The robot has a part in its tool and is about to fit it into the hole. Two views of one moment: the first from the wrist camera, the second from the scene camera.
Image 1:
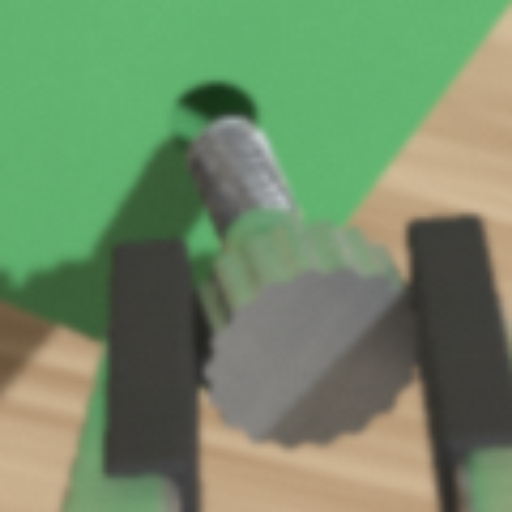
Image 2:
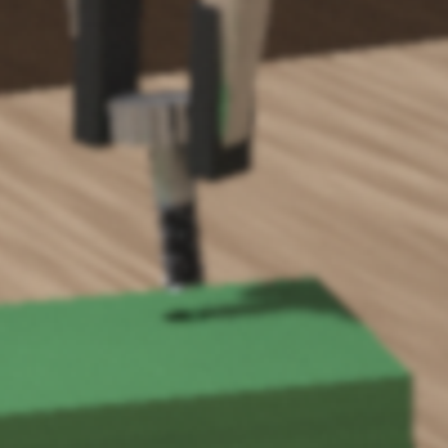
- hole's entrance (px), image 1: (213,121)
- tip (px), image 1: (226,153)
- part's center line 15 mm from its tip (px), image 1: (279,273)
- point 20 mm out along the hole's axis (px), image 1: (245,275)
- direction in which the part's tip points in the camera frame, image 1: [-0.24, -0.59, 0.77]
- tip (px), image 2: (185,286)
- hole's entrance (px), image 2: (187,316)
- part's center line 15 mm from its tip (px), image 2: (172,171)
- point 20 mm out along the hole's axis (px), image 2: (180,165)
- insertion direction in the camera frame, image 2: [0.00, 0.90, 0.43]
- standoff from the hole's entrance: 0.38 cm
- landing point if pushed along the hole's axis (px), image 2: (186,314)
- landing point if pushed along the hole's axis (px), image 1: (221,126)

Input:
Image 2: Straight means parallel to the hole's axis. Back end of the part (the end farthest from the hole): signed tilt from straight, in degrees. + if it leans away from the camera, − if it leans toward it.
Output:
6°

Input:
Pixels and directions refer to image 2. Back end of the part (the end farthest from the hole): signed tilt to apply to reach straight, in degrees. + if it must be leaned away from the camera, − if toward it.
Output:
-6°

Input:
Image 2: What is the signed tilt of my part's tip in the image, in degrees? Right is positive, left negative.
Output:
4°

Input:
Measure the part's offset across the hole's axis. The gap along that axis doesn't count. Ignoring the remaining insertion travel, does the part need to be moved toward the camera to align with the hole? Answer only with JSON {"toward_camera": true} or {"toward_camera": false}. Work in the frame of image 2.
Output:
{"toward_camera": true}

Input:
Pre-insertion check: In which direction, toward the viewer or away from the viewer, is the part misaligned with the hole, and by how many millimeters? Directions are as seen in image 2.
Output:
Away from the viewer, 0.7 mm
